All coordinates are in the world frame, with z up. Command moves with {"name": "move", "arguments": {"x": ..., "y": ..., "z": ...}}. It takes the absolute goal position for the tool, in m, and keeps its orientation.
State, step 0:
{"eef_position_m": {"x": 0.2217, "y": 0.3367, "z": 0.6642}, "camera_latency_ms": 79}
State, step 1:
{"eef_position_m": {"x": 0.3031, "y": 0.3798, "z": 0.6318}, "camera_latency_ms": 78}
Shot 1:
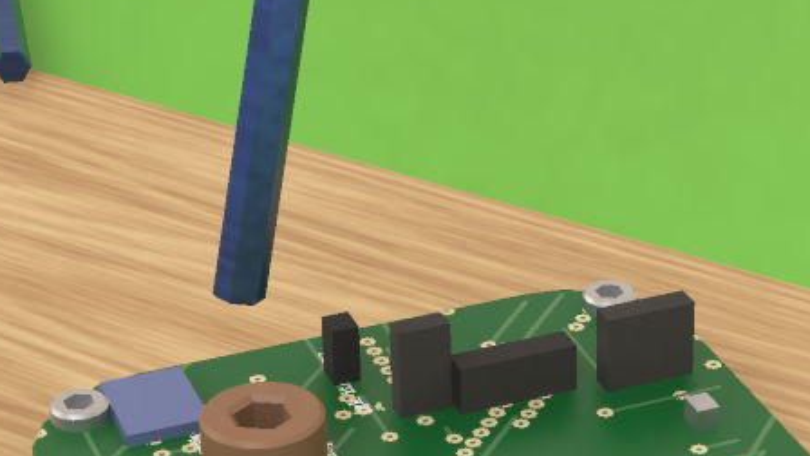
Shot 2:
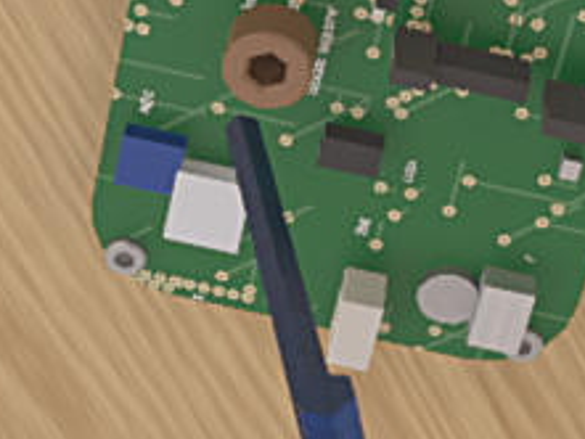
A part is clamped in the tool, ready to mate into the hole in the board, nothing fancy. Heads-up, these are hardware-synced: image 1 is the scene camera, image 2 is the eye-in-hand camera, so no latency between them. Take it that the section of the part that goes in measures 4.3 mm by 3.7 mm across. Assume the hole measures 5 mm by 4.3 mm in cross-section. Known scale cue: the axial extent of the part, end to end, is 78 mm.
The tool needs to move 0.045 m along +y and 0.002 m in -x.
{"name": "move", "arguments": {"x": 0.3011, "y": 0.4248, "z": 0.6318}}

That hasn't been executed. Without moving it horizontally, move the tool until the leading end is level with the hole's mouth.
{"name": "move", "arguments": {"x": 0.3031, "y": 0.3798, "z": 0.6208}}

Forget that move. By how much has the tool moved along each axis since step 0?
{"x": 0.0814, "y": 0.0431, "z": -0.0324}

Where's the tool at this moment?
{"x": 0.3031, "y": 0.3798, "z": 0.6318}
